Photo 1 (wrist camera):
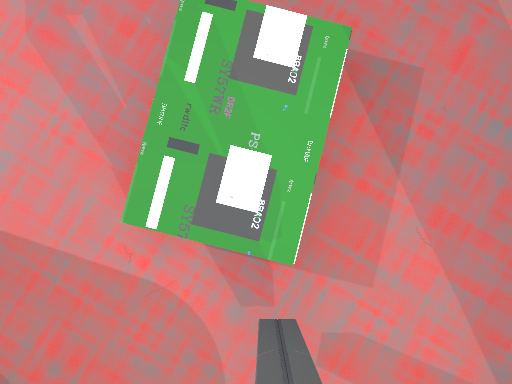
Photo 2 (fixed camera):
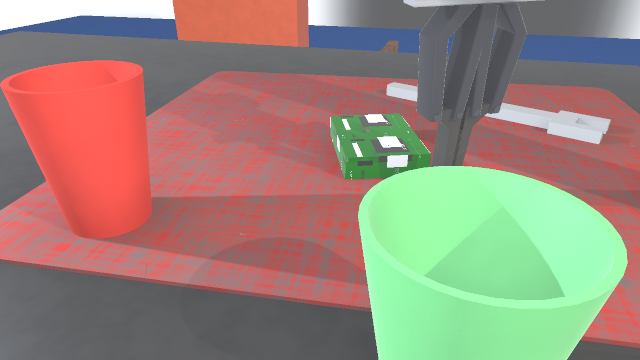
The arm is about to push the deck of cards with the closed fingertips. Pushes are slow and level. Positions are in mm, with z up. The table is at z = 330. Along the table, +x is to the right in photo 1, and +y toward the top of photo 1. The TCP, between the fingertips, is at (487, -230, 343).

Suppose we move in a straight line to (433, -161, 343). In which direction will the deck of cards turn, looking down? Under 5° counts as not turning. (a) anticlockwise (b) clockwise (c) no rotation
b

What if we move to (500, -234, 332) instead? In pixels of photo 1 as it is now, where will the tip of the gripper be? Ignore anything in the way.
(306, 335)

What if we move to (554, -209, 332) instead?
(438, 270)
